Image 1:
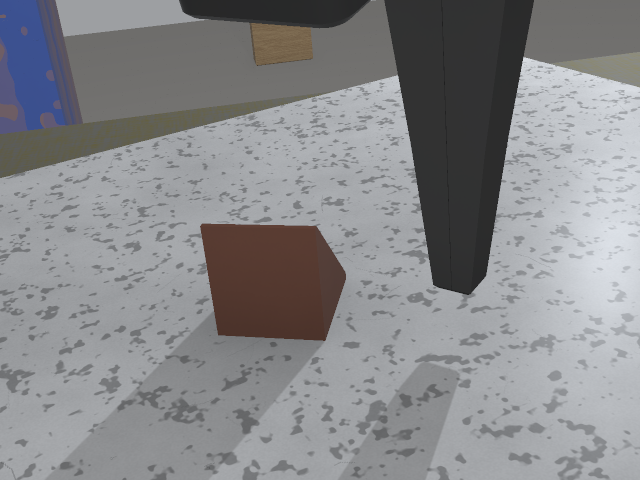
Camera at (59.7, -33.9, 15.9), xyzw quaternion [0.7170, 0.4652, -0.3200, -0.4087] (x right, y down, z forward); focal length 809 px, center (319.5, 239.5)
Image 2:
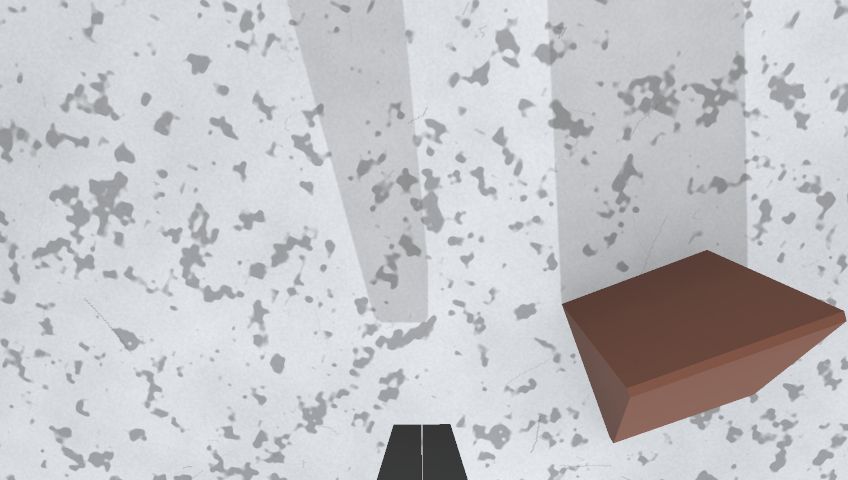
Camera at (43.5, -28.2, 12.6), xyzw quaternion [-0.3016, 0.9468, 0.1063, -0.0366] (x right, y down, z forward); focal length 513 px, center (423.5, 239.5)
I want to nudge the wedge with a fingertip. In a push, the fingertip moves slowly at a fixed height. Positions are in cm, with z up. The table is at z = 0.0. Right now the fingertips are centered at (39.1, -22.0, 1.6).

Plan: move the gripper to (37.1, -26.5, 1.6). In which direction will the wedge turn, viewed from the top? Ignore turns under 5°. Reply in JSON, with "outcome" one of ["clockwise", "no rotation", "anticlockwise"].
{"outcome": "clockwise"}
